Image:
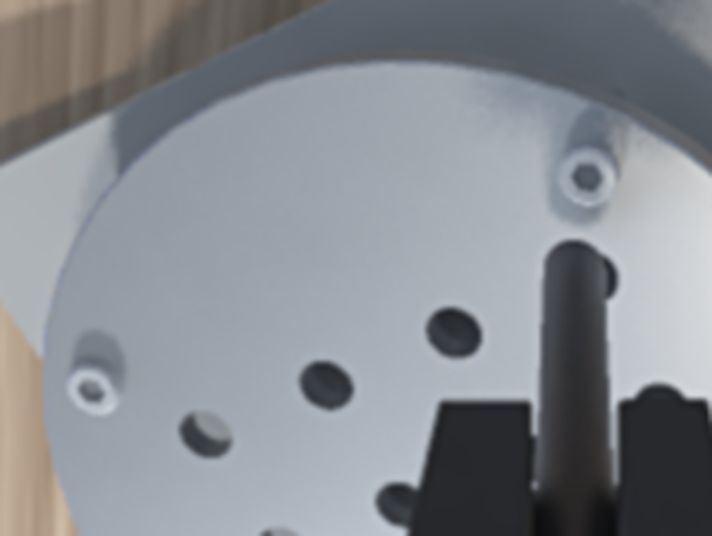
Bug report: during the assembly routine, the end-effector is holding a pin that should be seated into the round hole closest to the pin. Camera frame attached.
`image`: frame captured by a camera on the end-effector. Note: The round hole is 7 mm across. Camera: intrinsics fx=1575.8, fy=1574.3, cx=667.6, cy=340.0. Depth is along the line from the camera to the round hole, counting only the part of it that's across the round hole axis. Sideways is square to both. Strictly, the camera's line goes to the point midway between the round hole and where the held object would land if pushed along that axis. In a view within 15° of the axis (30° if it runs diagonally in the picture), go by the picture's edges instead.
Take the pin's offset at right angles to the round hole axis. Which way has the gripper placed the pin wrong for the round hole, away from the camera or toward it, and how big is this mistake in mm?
Toward the camera, 5.3 mm.

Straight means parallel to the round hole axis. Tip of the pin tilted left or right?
Left

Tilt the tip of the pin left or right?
Right

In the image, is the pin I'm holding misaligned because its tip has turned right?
No

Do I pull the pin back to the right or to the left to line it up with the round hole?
right

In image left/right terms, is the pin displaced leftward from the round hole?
Yes

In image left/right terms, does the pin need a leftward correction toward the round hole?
No
